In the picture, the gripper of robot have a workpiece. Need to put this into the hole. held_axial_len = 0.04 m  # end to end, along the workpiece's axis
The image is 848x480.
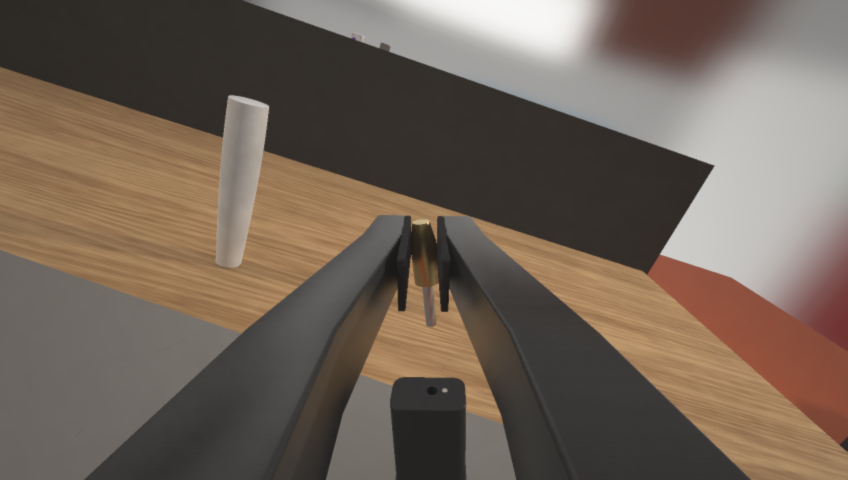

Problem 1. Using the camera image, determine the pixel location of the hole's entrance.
[432, 390]
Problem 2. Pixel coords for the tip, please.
[431, 325]
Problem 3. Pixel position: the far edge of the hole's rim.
[431, 386]
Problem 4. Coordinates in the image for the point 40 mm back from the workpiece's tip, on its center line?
[421, 222]
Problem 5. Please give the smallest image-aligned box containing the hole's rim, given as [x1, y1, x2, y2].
[426, 386, 437, 395]
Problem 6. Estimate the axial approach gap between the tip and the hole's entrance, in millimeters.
31.0 mm
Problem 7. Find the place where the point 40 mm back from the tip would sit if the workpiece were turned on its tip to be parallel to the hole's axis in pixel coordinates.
[428, 223]
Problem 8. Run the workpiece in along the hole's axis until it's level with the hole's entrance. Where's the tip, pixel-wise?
[433, 390]
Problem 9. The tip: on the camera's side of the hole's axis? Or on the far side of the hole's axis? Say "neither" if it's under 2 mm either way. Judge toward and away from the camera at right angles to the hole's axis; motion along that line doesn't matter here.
neither
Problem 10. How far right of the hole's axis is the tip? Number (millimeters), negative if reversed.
0.5
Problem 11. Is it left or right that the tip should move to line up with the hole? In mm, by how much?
left, 0.5 mm
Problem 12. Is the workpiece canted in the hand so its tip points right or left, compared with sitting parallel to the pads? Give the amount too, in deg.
right, 6°
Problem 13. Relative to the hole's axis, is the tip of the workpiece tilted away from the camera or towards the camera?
towards
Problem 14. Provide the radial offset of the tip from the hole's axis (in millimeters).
0.6 mm
